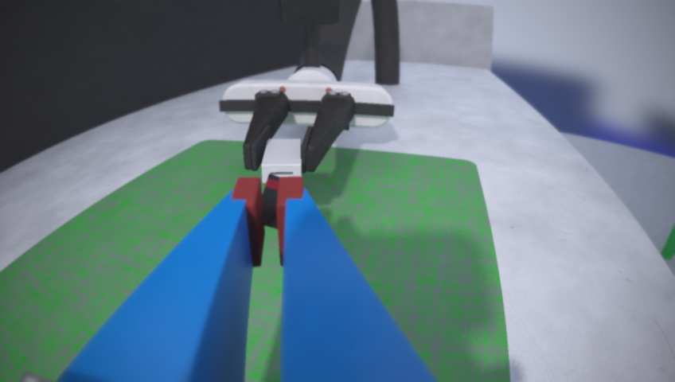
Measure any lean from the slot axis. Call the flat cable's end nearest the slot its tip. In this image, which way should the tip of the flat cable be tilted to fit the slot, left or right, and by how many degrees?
Left, 3 degrees

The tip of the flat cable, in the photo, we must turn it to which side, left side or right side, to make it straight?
left

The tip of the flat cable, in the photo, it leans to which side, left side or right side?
right

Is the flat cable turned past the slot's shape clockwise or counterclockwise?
clockwise

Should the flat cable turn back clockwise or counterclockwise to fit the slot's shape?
counterclockwise

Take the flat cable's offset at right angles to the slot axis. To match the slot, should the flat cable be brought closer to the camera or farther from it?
Farther

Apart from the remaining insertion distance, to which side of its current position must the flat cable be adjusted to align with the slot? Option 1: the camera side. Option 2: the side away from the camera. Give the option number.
2

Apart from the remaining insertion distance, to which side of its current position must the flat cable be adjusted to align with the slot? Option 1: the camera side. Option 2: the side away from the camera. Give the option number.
2

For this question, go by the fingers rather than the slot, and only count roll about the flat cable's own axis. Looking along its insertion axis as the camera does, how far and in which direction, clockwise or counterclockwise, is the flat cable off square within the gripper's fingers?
It's 18° clockwise off square in the fingers.

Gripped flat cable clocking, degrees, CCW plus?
-18°
